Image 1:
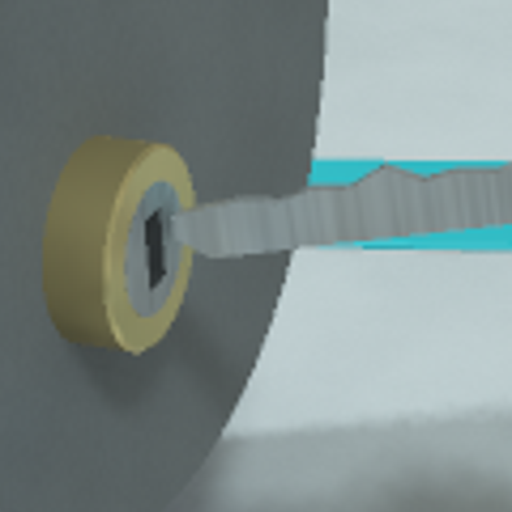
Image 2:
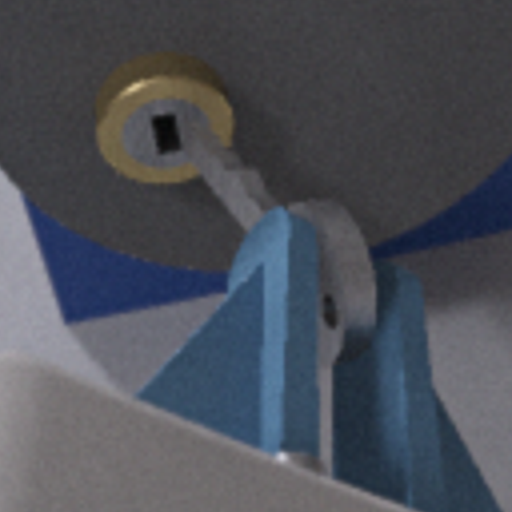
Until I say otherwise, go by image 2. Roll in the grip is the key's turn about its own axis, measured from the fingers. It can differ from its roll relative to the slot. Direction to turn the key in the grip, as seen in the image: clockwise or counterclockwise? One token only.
clockwise
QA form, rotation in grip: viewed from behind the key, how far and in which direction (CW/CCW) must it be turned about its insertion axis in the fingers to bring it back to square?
30° CW
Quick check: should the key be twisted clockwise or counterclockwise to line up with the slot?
counterclockwise
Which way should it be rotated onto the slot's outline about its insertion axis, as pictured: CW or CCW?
CCW
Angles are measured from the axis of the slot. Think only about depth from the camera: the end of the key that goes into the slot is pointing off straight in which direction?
Away from the camera
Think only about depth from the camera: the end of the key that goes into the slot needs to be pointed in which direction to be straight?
Toward the camera
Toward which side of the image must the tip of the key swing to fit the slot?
Right
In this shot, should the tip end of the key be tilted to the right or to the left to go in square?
It should be tilted to the right.
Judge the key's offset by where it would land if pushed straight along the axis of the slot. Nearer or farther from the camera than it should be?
nearer
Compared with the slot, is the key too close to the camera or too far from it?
Too close
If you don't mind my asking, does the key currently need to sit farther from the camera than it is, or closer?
farther
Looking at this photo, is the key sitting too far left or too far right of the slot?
It's sitting too far right.
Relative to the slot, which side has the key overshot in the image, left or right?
Right
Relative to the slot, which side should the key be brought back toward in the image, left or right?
Left
